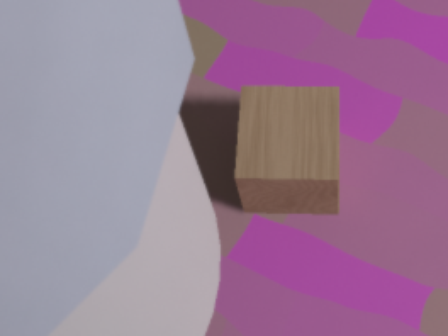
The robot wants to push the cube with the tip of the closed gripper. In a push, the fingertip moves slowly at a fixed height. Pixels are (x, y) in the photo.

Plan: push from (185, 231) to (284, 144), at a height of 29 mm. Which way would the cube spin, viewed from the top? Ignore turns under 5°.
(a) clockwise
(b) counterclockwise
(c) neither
c
